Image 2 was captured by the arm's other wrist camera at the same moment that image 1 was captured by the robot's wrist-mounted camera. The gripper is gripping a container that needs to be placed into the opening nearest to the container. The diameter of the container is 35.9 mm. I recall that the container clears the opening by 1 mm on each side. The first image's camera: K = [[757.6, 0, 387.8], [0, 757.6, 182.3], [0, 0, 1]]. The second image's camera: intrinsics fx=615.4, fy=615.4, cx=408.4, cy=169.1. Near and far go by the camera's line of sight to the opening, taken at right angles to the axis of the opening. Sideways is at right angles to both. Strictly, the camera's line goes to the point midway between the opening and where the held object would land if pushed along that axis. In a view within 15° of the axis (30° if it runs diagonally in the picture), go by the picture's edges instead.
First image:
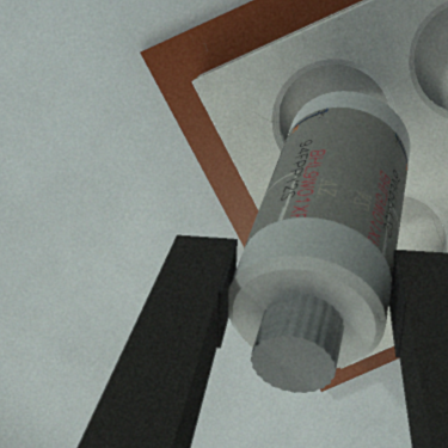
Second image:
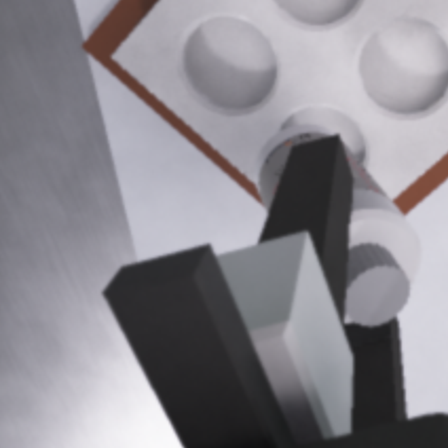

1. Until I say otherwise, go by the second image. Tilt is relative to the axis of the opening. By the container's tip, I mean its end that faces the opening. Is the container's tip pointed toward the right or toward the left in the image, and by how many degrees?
Toward the left, 21.5°
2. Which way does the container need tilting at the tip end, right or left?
Right
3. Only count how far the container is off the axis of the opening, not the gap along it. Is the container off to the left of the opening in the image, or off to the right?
It's off to the left.
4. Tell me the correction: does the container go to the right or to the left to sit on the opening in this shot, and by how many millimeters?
To the right, 3.3 millimeters
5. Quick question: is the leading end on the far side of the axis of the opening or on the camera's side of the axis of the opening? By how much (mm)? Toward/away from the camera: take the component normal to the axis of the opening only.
camera's side, 3.1 mm
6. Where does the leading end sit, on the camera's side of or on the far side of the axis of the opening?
camera's side
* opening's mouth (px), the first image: [335, 121]
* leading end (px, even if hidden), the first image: [350, 140]
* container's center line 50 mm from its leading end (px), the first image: [322, 252]
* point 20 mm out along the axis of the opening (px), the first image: [335, 134]
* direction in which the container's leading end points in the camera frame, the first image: [0.10, -0.59, 0.80]
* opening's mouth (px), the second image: [319, 151]
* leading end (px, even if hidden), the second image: [302, 168]
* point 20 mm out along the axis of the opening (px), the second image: [311, 169]
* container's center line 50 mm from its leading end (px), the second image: [339, 231]
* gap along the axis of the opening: 29.4 mm
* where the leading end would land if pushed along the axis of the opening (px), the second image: [315, 141]
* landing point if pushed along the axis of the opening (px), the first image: [348, 121]
